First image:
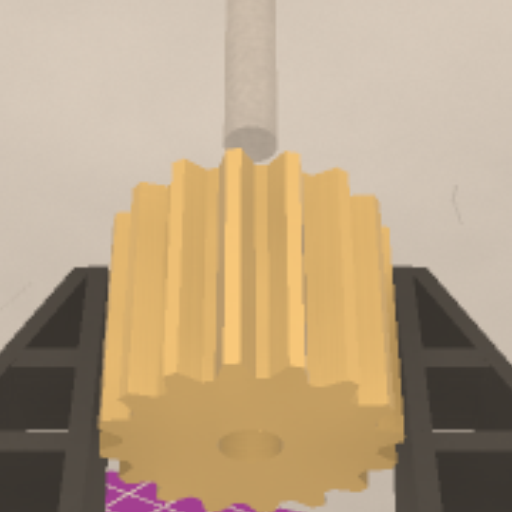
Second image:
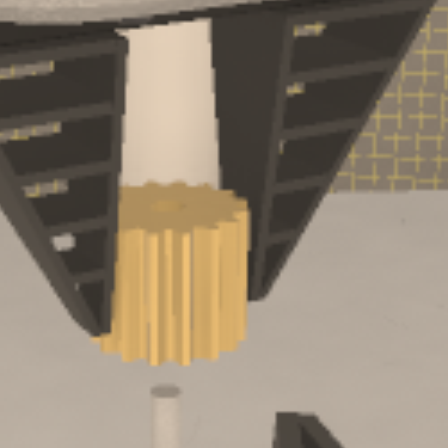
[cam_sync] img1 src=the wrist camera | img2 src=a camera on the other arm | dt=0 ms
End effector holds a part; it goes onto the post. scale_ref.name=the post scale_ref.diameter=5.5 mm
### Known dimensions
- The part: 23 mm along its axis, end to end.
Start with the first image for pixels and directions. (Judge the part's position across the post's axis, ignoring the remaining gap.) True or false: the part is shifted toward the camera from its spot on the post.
False
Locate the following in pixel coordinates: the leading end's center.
(250,241)
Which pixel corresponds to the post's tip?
(250,145)
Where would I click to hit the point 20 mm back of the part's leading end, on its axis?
(250,420)
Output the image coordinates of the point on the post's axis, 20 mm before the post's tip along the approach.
(250,306)
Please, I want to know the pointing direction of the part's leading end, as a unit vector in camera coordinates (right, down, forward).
[0.00, -0.83, 0.56]
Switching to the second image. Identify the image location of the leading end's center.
(168,333)
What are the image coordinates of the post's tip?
(165,391)
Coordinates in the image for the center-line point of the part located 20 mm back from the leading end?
(167,221)
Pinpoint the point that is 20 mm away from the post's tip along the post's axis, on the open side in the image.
(165,285)
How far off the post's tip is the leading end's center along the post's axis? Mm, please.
11.5 mm
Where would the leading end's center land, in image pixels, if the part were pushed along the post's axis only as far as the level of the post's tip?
(168,393)
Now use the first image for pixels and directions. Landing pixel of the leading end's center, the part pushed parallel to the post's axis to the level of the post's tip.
(250,151)
